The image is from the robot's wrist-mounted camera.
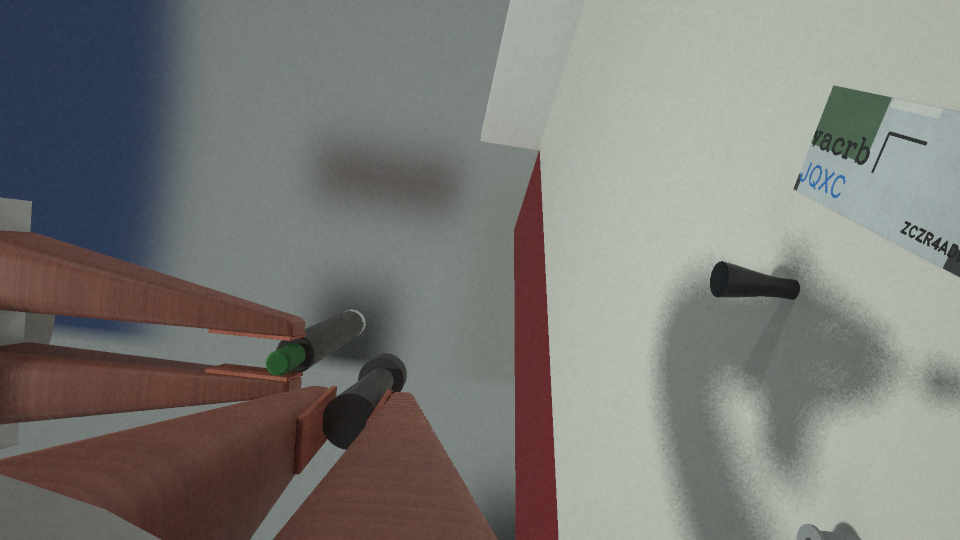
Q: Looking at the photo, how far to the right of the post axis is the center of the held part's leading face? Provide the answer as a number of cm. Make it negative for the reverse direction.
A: 3.37
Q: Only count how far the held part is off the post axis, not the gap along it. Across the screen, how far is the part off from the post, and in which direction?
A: 33.7 mm to the right
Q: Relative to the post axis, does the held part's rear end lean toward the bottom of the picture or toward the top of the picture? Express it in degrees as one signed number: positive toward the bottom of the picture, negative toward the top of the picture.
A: 0
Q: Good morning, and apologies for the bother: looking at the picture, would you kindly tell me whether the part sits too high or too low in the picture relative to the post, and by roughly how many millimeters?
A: Too low, by 3.5 mm
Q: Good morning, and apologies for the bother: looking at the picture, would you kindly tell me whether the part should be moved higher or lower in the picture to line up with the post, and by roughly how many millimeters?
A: Higher, by 3.5 mm
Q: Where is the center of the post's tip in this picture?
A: (277, 363)
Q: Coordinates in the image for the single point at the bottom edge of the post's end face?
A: (277, 373)
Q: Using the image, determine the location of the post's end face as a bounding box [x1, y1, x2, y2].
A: [267, 353, 287, 373]
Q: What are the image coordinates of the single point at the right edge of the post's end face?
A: (287, 363)
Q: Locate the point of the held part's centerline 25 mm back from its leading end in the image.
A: (372, 392)
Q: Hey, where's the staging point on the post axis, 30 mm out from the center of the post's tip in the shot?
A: (240, 383)
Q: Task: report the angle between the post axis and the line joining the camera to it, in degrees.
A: 20
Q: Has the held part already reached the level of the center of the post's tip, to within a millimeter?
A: yes
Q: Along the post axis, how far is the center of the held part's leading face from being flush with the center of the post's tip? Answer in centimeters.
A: 0.01 cm
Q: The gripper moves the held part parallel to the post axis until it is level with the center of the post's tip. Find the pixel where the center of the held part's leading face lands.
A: (385, 374)
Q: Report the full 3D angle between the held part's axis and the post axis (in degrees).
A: 0
